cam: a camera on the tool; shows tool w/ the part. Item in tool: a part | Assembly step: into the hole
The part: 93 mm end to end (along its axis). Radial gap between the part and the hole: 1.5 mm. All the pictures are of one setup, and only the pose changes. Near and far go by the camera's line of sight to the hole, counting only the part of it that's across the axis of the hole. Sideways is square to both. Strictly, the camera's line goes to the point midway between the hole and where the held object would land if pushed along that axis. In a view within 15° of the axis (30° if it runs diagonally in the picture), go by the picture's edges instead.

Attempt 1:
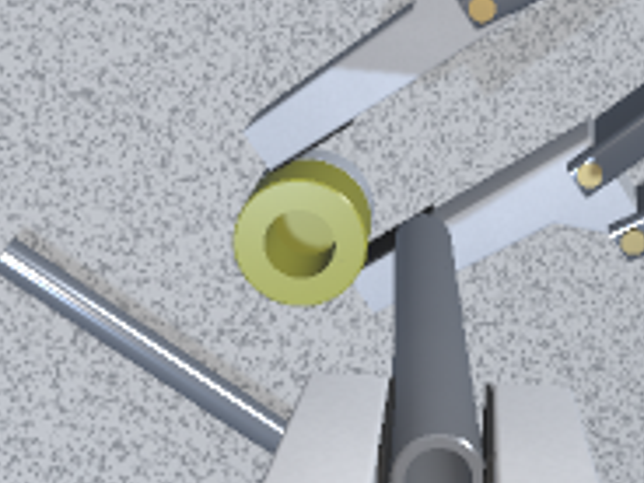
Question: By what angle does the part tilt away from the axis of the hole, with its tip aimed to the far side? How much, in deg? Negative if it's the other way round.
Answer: 3
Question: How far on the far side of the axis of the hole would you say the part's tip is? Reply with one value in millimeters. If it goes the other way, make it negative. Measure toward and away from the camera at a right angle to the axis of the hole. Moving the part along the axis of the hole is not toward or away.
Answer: -8.4
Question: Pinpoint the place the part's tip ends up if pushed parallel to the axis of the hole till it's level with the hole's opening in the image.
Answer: (424, 226)

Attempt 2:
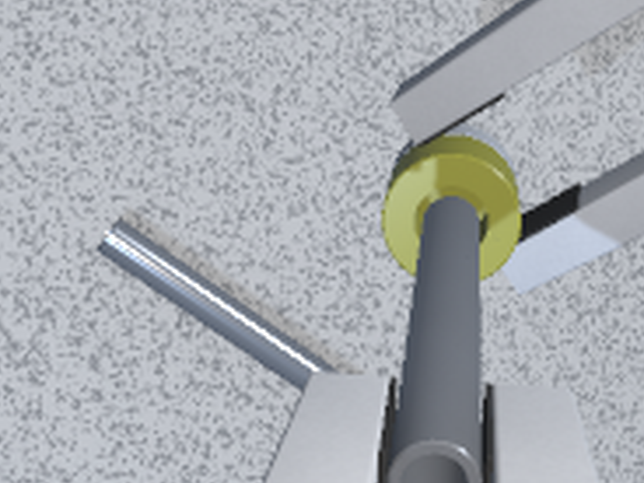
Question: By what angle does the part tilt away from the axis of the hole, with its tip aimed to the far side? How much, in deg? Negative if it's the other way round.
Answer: 0
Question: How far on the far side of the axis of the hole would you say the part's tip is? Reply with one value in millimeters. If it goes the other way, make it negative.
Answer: 0.0
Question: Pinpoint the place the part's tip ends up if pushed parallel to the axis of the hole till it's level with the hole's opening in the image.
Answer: (451, 222)

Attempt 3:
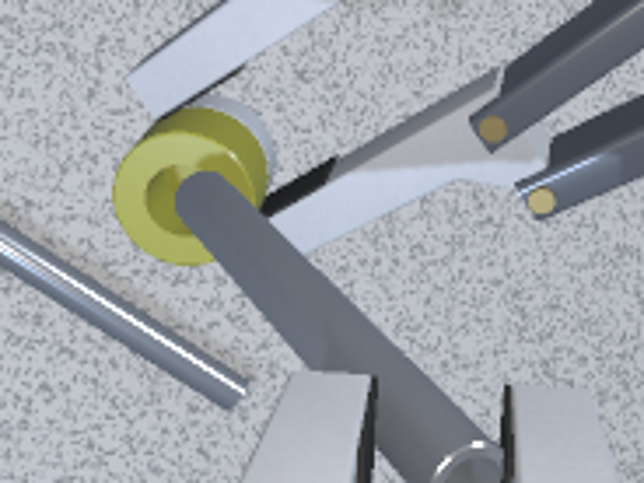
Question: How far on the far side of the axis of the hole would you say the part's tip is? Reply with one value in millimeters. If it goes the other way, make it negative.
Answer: -4.7
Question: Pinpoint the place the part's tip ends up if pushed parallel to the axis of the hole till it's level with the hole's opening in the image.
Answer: (211, 187)

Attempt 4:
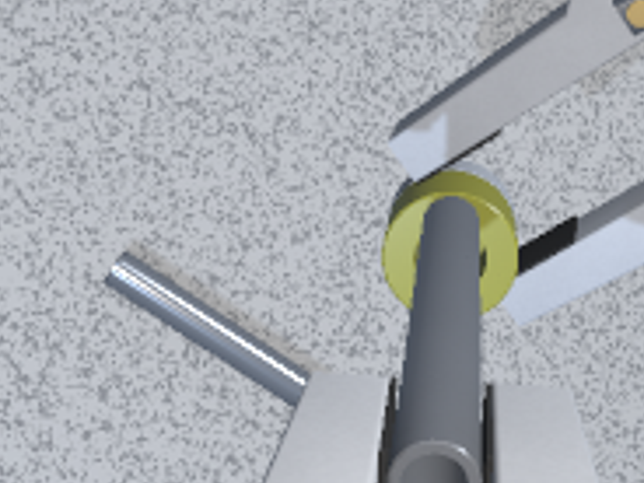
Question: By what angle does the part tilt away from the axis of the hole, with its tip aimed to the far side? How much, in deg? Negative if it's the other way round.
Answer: 0
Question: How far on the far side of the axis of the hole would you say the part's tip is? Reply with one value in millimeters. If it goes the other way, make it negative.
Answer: -7.1
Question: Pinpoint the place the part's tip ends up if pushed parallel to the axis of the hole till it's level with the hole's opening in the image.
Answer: (451, 219)

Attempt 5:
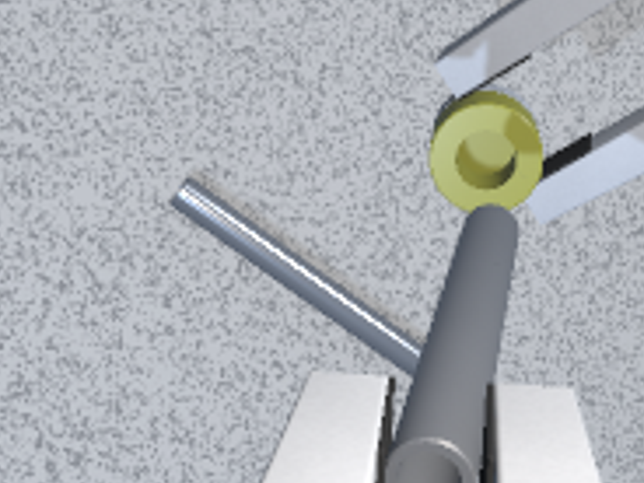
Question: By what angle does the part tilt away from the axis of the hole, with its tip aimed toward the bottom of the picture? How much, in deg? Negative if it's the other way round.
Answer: 0
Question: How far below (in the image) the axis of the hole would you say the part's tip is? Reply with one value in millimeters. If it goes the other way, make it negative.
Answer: 0.4
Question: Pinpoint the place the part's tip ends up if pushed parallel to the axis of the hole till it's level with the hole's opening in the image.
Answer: (488, 162)

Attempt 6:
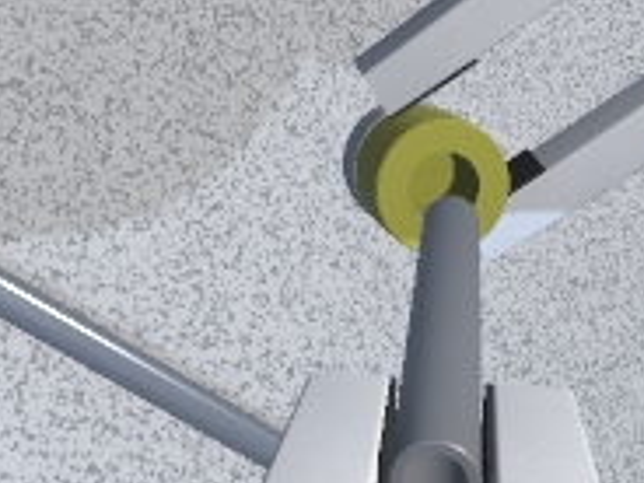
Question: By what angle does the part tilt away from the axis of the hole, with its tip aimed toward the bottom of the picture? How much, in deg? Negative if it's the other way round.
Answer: -2
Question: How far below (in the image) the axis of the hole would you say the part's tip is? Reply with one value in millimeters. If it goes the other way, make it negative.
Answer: 5.8
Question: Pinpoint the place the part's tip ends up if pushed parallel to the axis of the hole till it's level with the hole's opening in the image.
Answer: (448, 221)

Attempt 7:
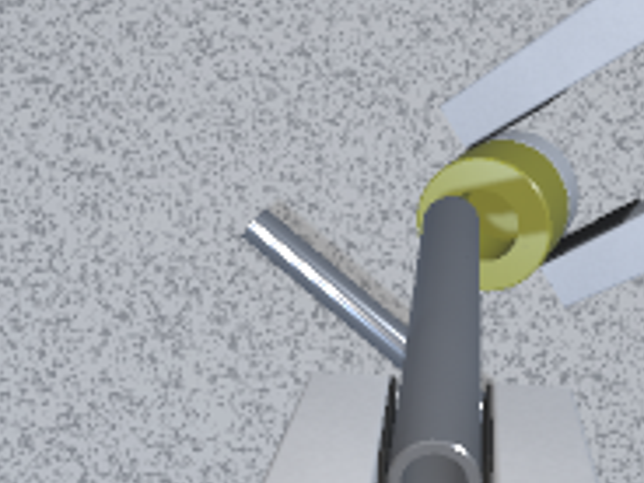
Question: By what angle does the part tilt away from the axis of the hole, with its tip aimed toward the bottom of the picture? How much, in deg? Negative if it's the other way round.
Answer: -1
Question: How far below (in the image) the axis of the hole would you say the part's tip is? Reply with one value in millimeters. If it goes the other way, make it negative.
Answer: -0.7
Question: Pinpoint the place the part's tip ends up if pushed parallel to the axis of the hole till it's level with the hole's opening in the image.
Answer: (455, 219)

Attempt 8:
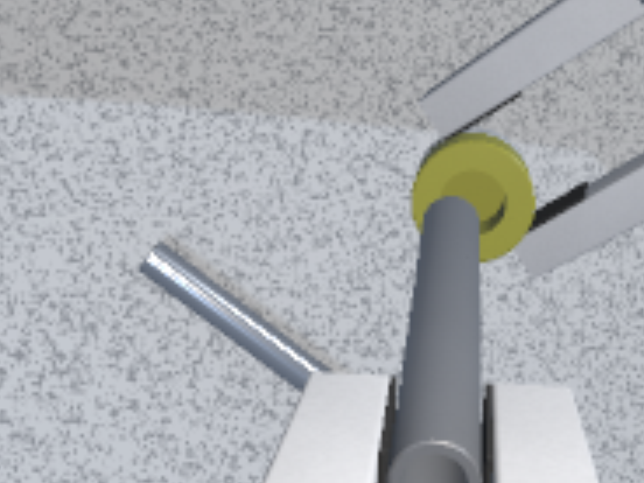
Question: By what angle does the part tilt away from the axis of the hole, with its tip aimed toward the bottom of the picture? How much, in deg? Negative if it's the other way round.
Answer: -6
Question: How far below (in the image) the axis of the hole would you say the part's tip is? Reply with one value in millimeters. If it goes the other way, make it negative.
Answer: -1.1
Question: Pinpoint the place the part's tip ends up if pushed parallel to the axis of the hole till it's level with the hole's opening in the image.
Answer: (454, 197)
